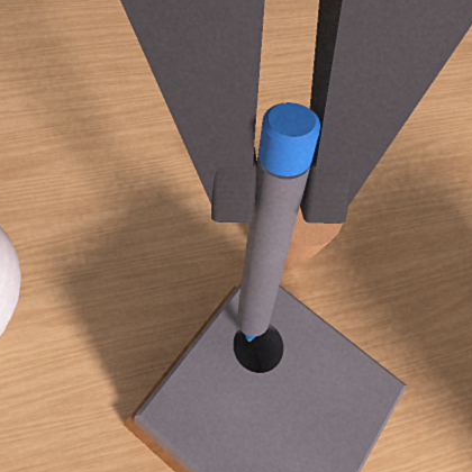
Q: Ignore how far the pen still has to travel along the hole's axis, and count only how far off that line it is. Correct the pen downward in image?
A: Yes

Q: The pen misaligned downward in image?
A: No

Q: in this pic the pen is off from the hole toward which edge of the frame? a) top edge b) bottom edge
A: a

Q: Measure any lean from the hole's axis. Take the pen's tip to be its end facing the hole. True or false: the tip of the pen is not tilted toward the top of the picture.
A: True

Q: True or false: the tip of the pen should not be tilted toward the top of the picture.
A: False

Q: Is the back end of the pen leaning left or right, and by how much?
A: Left, 7°

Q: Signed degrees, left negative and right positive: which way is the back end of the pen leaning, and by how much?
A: -7°

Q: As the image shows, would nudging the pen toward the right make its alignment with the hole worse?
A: No

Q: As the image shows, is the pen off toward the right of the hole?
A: No

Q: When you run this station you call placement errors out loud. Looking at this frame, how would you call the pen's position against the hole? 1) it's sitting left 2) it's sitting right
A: 1
